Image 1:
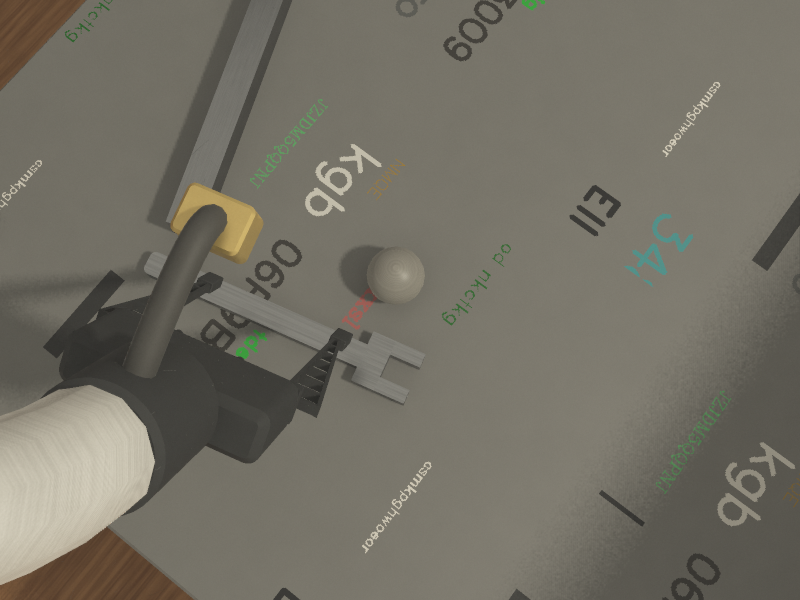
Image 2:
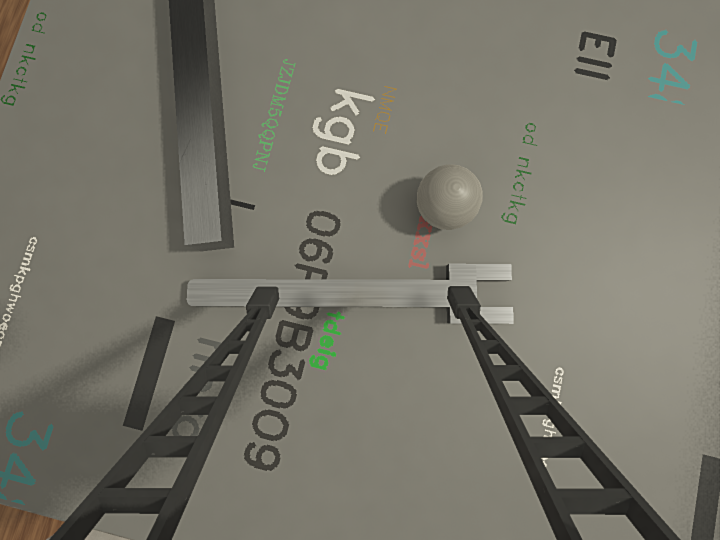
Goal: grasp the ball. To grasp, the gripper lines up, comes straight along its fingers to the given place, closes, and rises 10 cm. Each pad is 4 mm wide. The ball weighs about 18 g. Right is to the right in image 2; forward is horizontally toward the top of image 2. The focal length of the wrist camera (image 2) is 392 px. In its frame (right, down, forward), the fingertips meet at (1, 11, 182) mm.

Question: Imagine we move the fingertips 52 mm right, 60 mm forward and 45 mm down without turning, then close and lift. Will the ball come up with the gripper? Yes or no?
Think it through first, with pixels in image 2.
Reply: Open fingertips: (384, 195) and (515, 195)
Their height above the table: 25 mm
Way in: clear.
The fingers overlap it by 15 mm from their tips.
Width at the pads: 36 mm
Once gripped, the pads press on it about 15° from head-on.
Weight: about 18 g
Center of mass: (448, 197)
The pads can hold that.
Answer: Yes

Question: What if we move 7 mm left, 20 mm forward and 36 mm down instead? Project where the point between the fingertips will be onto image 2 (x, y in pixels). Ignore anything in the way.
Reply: (350, 261)

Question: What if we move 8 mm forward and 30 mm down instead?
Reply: (363, 280)

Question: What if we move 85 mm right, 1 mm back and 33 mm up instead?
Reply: (588, 290)

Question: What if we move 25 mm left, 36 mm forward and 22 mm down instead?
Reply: (316, 227)
